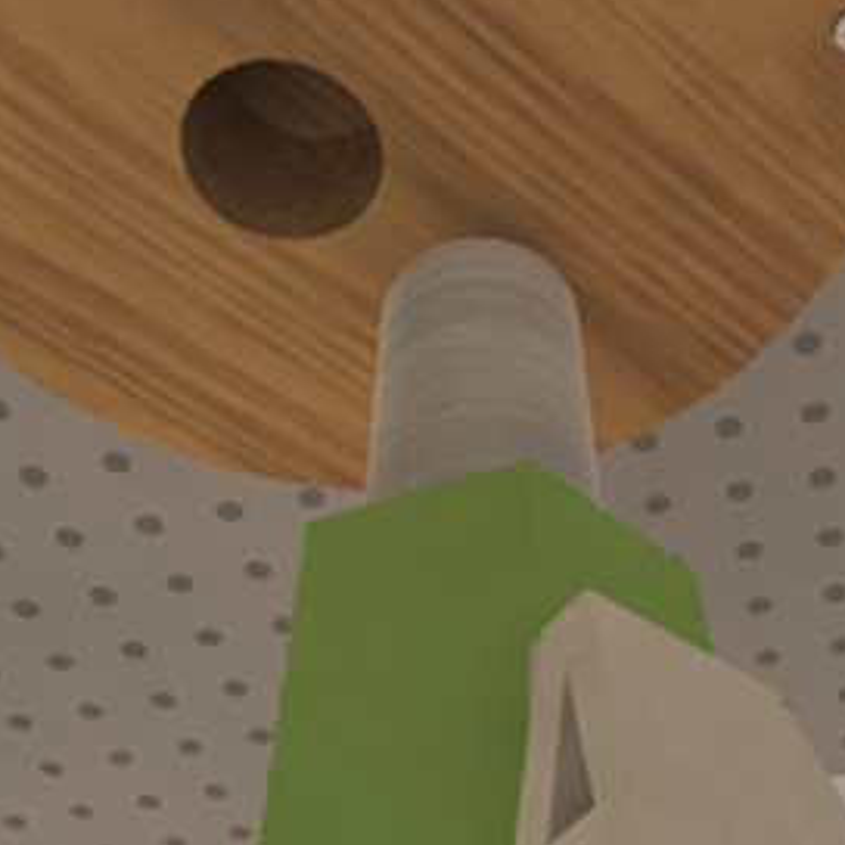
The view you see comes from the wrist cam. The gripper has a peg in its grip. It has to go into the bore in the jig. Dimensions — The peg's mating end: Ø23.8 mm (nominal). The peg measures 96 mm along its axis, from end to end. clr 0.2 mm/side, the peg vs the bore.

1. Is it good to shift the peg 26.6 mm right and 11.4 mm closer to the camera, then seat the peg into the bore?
Not yet. That move goes the wrong way. Swing the peg's tail end 4° farther from the camera, pivoting on its tip. Shift the peg 26.6 mm left and 11.4 mm closer to the camera. Then guide it straight in.
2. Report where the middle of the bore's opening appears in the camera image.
(282, 153)
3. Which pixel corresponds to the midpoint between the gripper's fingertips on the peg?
(482, 823)
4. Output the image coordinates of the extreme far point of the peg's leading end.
(463, 404)
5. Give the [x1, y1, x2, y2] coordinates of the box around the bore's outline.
[179, 59, 383, 239]
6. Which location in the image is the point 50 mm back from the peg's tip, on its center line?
(485, 602)
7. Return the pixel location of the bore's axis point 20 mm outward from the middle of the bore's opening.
(256, 239)
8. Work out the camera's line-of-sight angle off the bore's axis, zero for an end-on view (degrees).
29°
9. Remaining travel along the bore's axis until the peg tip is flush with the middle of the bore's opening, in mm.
12.2 mm
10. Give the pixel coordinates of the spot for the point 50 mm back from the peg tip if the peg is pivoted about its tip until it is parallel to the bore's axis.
(464, 626)
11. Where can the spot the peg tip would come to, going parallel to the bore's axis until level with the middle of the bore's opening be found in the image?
(483, 271)
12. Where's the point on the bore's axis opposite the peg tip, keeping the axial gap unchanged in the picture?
(267, 204)
